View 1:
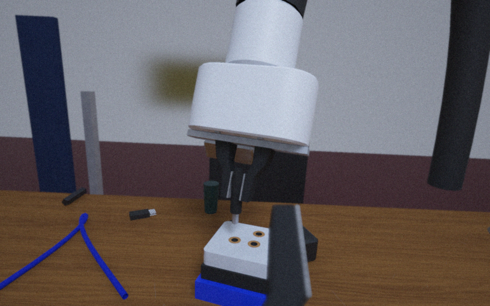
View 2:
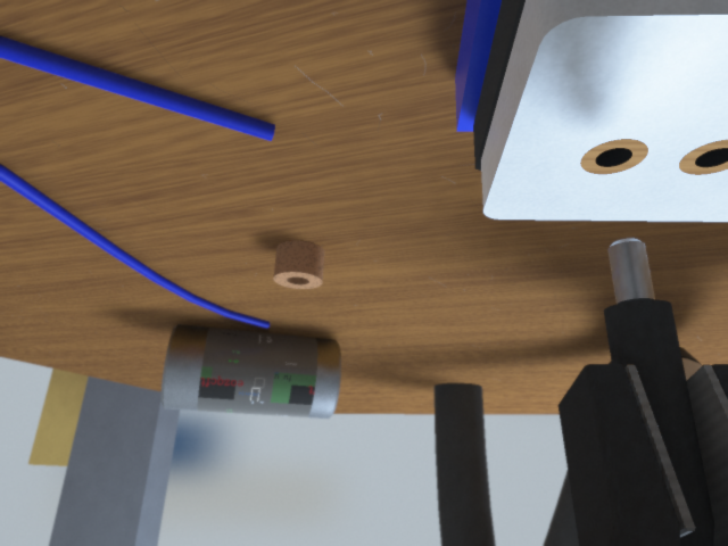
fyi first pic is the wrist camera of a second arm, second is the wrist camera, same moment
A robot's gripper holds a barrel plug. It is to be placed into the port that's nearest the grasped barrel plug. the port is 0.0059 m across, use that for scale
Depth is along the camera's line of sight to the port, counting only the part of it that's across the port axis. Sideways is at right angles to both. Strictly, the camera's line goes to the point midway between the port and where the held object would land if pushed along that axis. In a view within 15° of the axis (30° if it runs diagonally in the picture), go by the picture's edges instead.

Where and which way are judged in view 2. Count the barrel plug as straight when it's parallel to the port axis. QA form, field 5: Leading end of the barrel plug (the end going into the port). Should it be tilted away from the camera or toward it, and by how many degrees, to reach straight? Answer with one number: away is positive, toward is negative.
3.4°

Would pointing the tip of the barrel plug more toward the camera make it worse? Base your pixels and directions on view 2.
Yes

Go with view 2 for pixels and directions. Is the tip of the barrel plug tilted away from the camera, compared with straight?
No
